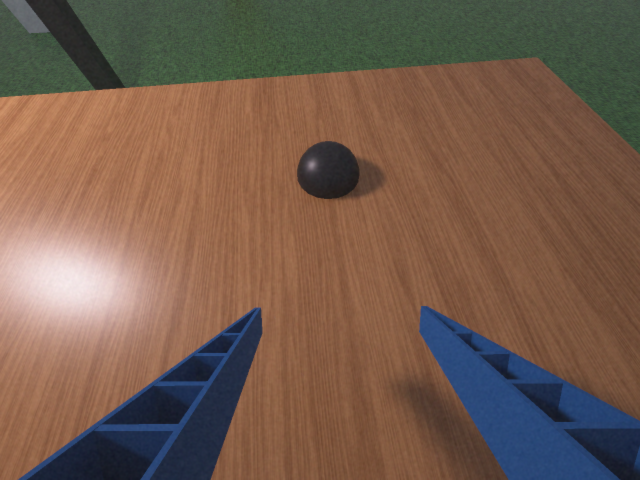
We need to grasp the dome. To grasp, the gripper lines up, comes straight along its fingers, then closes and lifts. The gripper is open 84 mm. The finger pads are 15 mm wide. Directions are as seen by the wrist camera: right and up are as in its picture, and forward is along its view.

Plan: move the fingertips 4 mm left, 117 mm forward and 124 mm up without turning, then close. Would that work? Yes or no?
Yes
